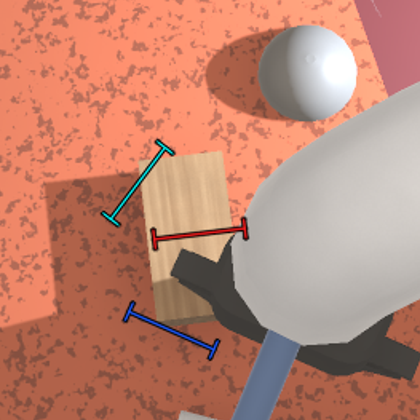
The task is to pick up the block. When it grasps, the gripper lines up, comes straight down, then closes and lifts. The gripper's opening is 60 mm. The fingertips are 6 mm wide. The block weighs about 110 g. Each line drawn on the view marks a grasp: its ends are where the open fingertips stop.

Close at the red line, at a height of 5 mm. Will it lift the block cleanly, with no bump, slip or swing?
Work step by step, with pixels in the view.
Open fingertips: (154, 239) and (244, 228)
Way in: a finger hits the block at (147, 236).
Answer: No
